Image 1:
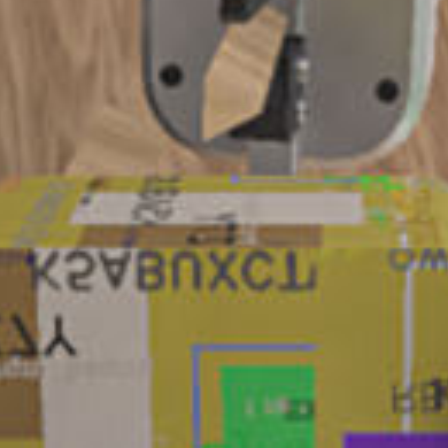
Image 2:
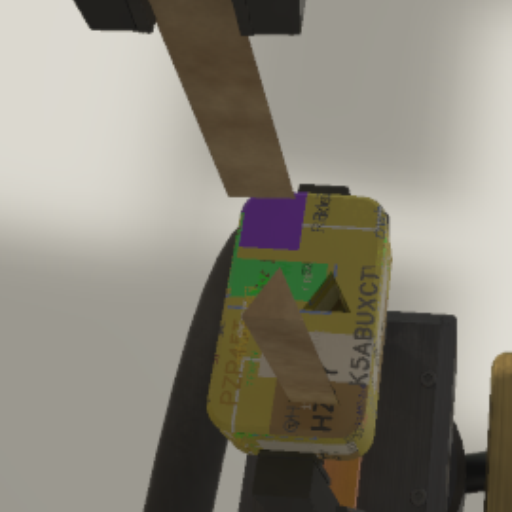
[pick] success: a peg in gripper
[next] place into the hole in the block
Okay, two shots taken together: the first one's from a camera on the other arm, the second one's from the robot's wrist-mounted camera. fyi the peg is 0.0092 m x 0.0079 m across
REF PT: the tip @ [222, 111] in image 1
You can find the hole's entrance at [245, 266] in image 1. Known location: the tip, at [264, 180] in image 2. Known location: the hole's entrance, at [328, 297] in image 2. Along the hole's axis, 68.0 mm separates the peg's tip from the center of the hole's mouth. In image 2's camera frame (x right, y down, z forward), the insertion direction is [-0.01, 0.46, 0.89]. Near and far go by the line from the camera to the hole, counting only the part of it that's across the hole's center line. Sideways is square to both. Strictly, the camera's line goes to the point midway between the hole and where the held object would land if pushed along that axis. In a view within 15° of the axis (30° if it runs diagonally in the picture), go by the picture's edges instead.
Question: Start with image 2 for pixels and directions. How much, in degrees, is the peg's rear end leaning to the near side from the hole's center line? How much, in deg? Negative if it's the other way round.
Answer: -2

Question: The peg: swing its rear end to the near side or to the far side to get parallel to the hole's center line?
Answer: near side

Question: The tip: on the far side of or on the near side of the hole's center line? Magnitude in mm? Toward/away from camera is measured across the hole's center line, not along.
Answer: near side, 6 mm

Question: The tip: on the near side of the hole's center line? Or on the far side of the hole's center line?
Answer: near side

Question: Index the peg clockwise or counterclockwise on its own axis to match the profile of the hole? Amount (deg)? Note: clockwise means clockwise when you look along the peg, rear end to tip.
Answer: clockwise, 2°

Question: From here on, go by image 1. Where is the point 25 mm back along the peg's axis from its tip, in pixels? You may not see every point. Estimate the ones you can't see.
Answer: [237, 72]

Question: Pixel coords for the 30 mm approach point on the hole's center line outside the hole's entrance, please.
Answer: [257, 182]

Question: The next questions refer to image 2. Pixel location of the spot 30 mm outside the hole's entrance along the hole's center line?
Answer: [309, 240]

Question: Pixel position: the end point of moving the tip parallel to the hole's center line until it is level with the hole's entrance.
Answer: [321, 329]

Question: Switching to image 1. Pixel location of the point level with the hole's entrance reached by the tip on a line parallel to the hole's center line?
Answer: [180, 272]

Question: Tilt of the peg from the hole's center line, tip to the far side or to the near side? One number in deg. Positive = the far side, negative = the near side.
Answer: 1
